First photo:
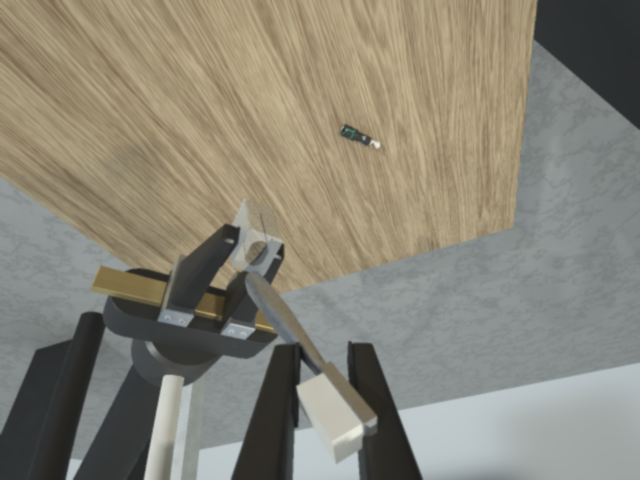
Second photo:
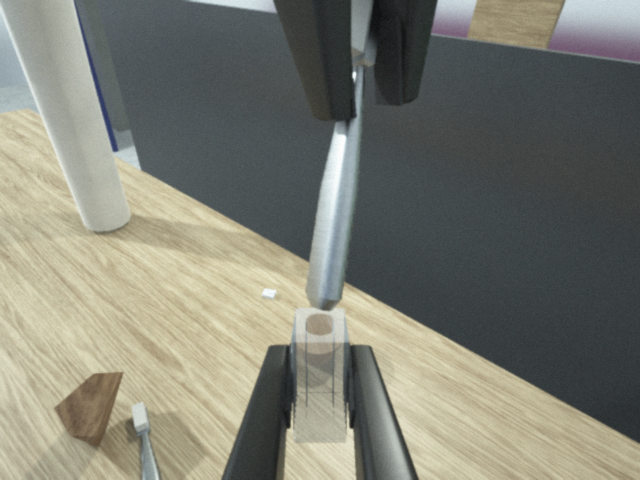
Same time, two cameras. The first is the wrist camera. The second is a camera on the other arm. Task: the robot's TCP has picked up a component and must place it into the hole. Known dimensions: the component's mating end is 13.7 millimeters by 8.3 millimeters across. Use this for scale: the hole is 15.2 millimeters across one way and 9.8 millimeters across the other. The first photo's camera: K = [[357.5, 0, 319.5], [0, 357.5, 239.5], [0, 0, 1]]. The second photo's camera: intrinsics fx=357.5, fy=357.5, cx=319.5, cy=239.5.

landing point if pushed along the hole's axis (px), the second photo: (321, 338)
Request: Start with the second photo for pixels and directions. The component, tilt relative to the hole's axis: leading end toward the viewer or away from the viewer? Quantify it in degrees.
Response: toward, 14.8°
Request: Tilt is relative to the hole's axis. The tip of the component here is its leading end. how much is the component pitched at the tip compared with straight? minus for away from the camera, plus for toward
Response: +14.8°
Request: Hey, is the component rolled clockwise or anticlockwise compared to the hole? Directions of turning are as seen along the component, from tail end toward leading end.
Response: anticlockwise
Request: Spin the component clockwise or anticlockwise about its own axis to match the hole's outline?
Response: clockwise
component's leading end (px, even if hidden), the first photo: (251, 280)
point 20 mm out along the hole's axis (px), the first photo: (261, 276)
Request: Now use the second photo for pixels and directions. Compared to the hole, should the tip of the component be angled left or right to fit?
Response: Right.
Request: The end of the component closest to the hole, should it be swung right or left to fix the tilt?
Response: It should be swung right.
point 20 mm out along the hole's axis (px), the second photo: (320, 268)
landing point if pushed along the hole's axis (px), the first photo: (250, 268)
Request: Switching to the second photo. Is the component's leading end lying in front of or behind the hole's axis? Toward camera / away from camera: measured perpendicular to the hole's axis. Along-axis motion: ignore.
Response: in front
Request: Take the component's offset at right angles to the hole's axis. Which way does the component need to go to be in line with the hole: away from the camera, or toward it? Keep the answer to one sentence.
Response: It needs to go away from the camera.
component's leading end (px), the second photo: (321, 307)
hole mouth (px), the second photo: (320, 323)
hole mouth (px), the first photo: (257, 253)
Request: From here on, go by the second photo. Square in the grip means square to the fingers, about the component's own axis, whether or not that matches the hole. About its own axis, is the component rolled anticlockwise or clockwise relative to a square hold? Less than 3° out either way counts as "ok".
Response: anticlockwise
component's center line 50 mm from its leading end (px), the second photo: (345, 146)
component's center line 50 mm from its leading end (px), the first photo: (294, 335)
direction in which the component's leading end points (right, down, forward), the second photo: [-0.15, 0.99, 0.01]
